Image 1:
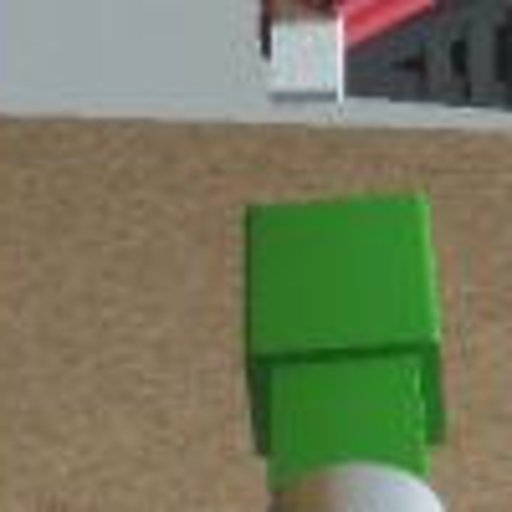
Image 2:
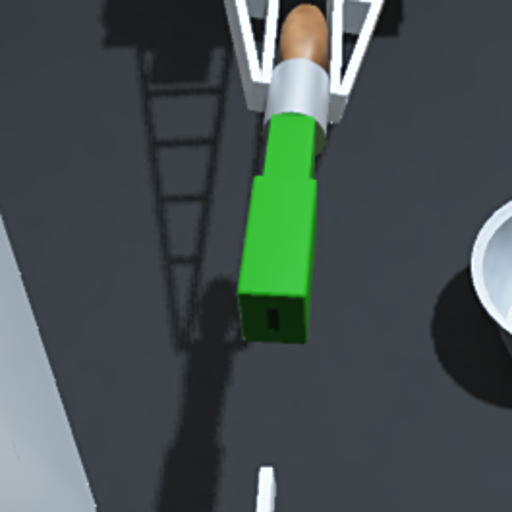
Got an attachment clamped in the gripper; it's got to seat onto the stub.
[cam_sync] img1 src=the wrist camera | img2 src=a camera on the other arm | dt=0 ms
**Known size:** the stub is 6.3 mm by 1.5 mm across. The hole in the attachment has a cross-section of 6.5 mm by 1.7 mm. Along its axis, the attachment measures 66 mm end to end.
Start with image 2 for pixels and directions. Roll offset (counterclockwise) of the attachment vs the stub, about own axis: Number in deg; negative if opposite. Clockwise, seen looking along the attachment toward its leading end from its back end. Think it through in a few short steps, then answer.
Across its leading end, its midline runs from [239, 318] to [306, 321]
Matched to the stub, that would run from [239, 319] to [306, 321]
So it's rolled about 2° counterclockwise
So: 2
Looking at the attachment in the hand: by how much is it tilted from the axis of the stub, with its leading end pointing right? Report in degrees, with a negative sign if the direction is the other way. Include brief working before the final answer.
Leading end at [273, 320]
50 mm back along its center line: [300, 76]
If it were straight, that would be at [292, 82]
The difference has a component of 7.7 px right
At about 5.54 px/mm, that's 7.7 / 5.54 = 1.4 mm
Its back end leans asin(1.4 / 50) = 2° that way, so its leading end points left
So: -2
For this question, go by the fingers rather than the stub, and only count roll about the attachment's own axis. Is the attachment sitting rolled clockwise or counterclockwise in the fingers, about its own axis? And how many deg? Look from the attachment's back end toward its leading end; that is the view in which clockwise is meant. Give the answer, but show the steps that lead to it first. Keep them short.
Across its leading end, its midline runs from [239, 318] to [306, 321]
Square in the fingers, that would run from [239, 315] to [306, 324]
So it's rolled about 10° clockwise
So: clockwise, 10°
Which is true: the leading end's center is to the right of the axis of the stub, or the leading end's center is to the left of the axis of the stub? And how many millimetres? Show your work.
Leading end at [273, 320], stub at [268, 477]
Gap along the axis ≈ 22.2 mm
Pushed straight on, it lands at [261, 468]
Its miss has a component of 7.9 px left
Scale that way ≈ 7.67 px/mm
Offset = 7.9 / 7.67 = 1.0 mm
So: left, 1.0 mm
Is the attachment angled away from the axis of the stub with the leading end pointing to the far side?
yes
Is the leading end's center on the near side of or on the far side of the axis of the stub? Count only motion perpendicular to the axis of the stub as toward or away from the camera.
near side
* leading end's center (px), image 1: [338, 247]
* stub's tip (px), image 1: [305, 96]
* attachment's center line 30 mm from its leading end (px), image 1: [349, 476]
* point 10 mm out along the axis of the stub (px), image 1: [304, 158]
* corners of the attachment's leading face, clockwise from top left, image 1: [243, 204], [424, 189], [431, 289], [254, 304]
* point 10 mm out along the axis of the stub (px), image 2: [273, 407]
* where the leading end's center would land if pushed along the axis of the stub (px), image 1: [339, 102]
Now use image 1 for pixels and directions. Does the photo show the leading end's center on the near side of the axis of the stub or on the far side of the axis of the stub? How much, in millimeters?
far side, 0.5 mm
